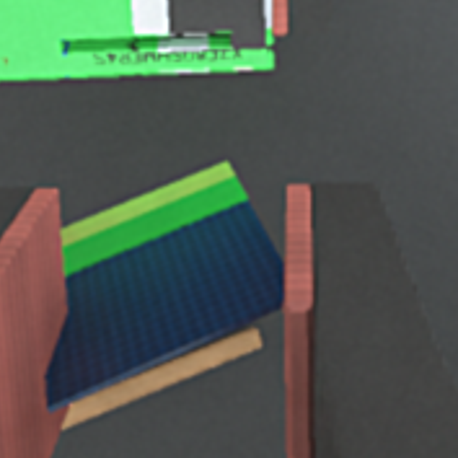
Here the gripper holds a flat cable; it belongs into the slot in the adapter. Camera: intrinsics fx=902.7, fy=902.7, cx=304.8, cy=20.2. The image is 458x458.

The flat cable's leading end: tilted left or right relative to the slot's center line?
Left
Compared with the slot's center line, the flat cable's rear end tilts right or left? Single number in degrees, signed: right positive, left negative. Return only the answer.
11
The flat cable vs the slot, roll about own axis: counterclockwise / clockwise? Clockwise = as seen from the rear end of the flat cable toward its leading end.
Counterclockwise
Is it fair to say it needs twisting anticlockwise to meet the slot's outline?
No
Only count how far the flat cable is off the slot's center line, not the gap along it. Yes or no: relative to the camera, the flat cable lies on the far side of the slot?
Yes
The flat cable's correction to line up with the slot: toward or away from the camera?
Toward
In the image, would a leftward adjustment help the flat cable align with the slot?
Yes
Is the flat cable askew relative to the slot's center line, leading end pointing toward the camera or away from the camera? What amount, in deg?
10° away
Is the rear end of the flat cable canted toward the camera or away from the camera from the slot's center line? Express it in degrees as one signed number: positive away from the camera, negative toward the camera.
-10
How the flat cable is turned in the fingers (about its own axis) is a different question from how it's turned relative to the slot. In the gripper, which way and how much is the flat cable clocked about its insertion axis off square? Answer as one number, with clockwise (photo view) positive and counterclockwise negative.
-15°
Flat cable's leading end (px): [134, 203]
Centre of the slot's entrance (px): [145, 43]
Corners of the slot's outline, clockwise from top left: [59, 41], [230, 34], [230, 46], [60, 53]
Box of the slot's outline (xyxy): [59, 34, 230, 53]
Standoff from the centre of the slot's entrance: 32.0 mm
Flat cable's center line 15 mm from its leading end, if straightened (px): [123, 289]
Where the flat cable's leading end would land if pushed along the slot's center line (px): [150, 77]
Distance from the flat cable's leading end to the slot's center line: 5.7 mm
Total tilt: 15°
